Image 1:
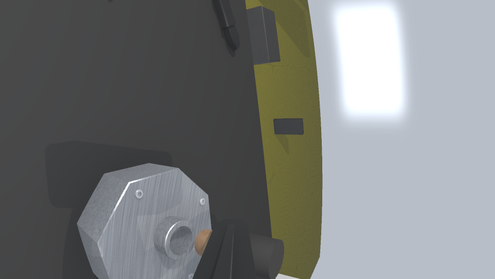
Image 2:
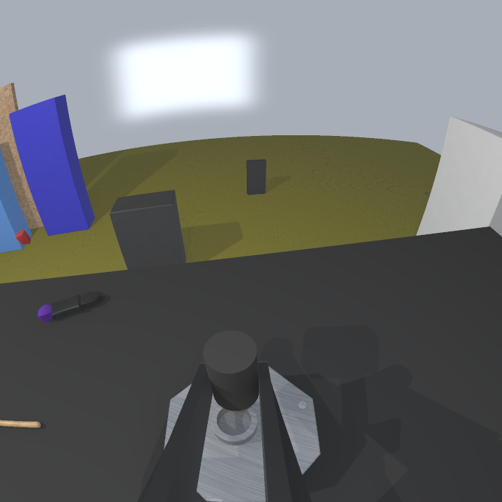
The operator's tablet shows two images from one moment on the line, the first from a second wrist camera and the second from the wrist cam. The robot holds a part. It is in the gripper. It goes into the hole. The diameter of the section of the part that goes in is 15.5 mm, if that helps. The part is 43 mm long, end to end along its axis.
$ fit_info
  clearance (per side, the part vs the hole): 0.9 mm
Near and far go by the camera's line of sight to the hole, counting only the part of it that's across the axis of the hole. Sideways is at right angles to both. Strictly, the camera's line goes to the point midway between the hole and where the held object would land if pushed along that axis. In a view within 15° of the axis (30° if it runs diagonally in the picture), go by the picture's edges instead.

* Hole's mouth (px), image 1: [181, 240]
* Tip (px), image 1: [203, 242]
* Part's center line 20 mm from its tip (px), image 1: [234, 250]
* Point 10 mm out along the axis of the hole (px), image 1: [194, 246]
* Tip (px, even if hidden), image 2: [237, 399]
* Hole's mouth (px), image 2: [234, 419]
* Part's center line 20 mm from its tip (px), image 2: [234, 380]
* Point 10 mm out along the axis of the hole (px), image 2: [232, 413]
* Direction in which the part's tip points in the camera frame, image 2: [0.03, 0.83, 0.56]
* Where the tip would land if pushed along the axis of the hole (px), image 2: [238, 405]
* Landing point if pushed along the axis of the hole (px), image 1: [192, 238]

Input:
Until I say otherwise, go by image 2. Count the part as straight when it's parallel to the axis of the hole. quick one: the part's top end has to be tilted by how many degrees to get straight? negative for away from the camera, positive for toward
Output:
+4°

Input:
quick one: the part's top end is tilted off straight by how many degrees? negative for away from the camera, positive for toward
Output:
-4°

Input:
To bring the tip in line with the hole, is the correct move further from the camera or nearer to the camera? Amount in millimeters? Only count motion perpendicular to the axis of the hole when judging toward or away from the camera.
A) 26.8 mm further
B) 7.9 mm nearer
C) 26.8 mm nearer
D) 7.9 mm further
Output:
B

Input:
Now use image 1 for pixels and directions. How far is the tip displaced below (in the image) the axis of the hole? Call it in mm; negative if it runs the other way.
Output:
-3.8

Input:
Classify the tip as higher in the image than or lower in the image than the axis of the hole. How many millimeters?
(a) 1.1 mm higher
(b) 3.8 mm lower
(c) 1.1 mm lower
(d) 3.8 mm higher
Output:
d

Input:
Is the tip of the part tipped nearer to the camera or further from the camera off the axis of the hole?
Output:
Nearer
